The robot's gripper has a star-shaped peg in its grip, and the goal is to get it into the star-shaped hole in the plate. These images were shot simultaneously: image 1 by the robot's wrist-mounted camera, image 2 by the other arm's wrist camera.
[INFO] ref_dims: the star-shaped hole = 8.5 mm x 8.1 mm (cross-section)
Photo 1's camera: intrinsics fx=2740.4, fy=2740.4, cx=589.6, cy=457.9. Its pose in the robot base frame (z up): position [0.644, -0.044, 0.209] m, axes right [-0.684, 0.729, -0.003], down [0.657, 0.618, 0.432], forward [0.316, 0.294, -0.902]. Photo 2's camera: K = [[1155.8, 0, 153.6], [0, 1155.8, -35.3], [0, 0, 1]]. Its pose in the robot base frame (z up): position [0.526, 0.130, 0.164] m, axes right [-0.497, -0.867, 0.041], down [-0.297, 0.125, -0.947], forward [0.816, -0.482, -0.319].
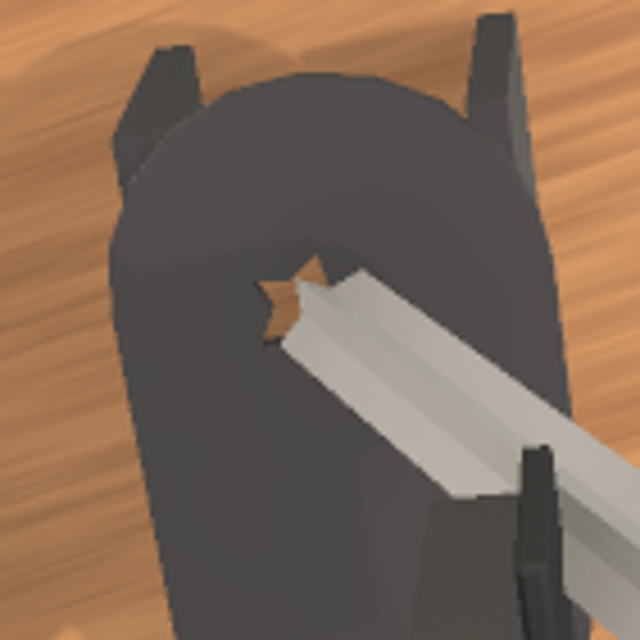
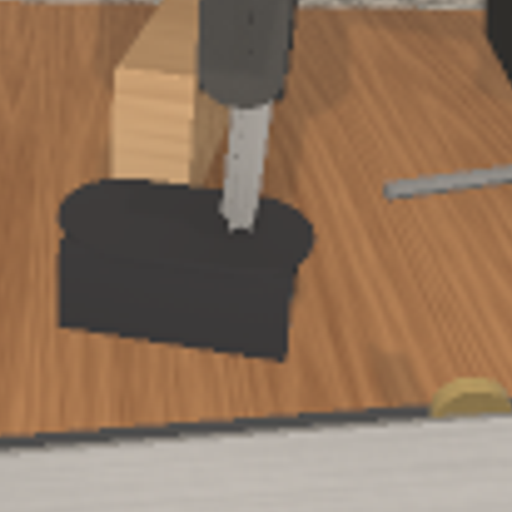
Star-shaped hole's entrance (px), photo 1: [305, 309]
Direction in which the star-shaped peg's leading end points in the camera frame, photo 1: [-0.40, -0.30, 0.87]
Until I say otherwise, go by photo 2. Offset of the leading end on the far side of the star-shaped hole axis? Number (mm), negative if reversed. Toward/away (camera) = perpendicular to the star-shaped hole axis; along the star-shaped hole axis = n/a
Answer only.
-2.2
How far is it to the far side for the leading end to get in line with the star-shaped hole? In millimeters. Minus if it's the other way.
2.2
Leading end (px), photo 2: [239, 218]
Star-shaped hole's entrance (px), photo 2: [239, 223]
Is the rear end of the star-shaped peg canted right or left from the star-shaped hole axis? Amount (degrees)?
2° right
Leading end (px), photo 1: [331, 319]
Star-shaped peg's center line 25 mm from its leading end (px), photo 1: [455, 418]
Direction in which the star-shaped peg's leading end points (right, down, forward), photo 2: [-0.02, 0.73, 0.68]
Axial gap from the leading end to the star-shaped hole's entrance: 2.7 mm
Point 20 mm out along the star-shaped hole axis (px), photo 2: [245, 145]
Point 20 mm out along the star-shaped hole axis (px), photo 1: [276, 424]
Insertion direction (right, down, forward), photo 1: [0.00, -0.43, 0.90]
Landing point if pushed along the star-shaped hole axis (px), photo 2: [238, 228]
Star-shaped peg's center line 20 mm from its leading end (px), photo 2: [246, 164]
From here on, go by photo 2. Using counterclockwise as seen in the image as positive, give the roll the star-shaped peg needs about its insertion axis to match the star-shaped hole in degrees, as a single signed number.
24
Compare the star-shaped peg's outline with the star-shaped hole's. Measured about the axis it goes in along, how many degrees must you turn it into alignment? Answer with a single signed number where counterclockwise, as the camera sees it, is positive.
+24 degrees
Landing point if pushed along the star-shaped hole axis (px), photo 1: [335, 305]
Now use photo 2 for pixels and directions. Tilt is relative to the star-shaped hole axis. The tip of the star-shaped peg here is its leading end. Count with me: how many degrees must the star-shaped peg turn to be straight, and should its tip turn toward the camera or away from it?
24 degrees, toward the camera.
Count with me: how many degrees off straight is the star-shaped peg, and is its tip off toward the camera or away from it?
24 degrees, away from the camera.
